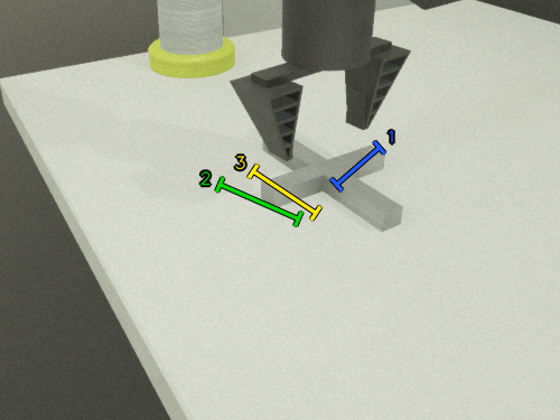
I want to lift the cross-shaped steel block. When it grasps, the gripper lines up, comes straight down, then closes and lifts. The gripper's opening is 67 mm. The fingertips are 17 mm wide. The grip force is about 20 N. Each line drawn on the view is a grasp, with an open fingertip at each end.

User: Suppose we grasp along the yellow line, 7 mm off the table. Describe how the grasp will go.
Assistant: It's held firmly, and lifts cleanly.
